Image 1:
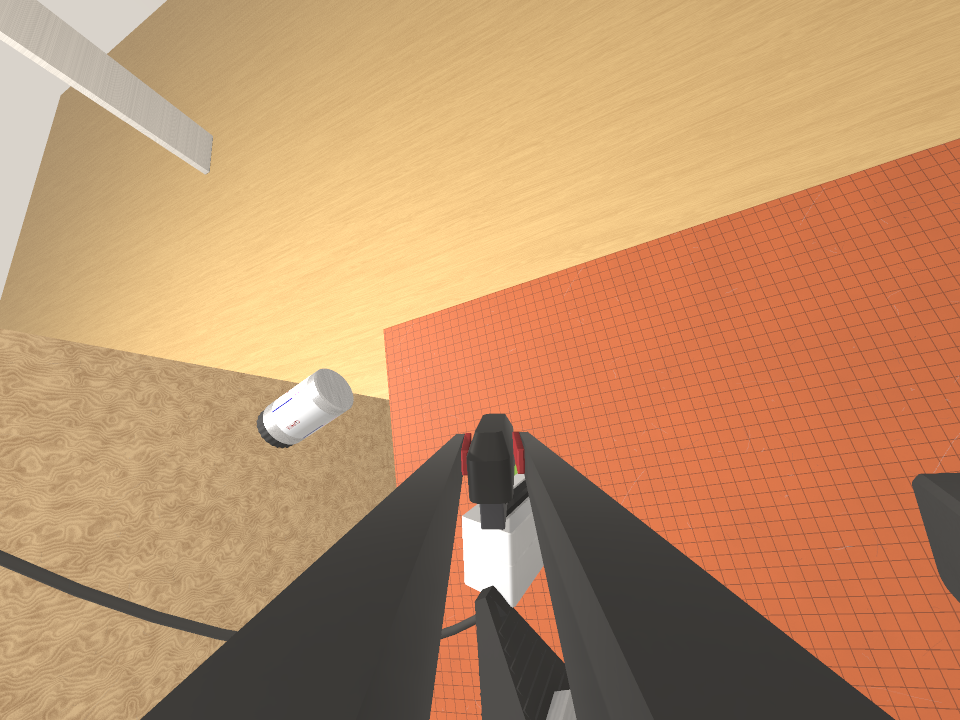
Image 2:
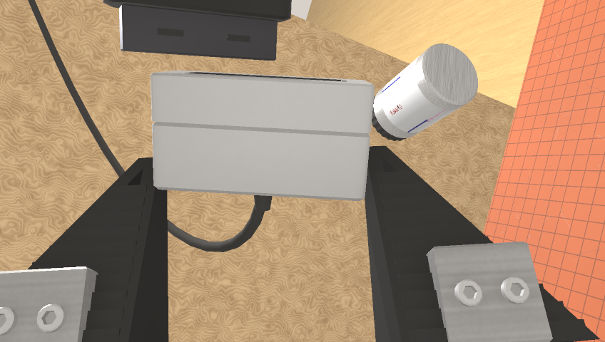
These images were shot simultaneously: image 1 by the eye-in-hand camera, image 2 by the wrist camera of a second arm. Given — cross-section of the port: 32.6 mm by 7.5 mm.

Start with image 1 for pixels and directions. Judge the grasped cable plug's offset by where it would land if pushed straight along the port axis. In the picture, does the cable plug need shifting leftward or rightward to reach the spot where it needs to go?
It needs shifting rightward.
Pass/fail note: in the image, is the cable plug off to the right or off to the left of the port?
Off to the left
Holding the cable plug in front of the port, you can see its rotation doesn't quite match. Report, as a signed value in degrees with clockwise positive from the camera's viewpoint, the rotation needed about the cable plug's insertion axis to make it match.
+28 degrees
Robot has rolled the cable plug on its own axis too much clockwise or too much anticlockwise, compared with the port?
anticlockwise
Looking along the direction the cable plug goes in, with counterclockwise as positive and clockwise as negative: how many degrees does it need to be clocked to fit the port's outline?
-28°
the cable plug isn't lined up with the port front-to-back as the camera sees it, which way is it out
forward, toward the camera
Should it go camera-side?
No.
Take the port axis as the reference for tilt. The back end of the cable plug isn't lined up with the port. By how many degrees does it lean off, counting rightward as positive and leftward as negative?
-2°
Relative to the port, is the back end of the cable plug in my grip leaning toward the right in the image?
No
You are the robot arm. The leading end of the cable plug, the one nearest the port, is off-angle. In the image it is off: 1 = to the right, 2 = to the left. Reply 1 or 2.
1
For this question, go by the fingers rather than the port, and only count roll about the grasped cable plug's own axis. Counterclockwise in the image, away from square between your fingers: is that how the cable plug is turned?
No
